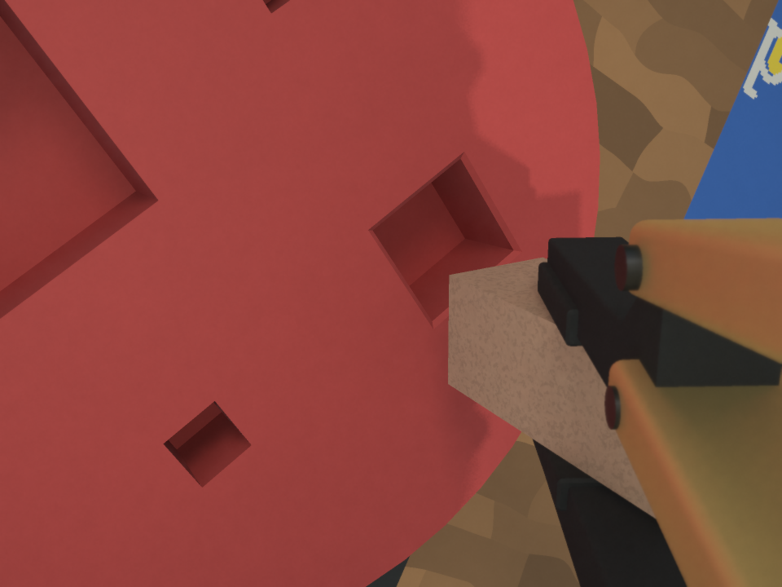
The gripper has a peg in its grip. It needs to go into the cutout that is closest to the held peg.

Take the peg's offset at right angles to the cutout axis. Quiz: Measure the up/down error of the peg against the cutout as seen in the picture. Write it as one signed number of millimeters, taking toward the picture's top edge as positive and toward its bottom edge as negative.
-11.4 mm

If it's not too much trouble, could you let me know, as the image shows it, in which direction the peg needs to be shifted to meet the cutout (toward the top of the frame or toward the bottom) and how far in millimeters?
Toward the top of the frame, 11.4 mm

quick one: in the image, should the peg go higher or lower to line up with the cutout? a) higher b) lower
a

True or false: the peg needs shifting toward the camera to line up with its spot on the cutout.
True

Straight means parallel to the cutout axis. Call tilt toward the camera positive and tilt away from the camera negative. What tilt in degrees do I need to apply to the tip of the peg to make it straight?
-6°

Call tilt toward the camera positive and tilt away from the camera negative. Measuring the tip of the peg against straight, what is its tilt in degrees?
+6°

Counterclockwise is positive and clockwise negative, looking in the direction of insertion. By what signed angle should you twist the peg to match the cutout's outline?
+31°

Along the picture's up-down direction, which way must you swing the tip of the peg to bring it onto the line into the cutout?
Downward
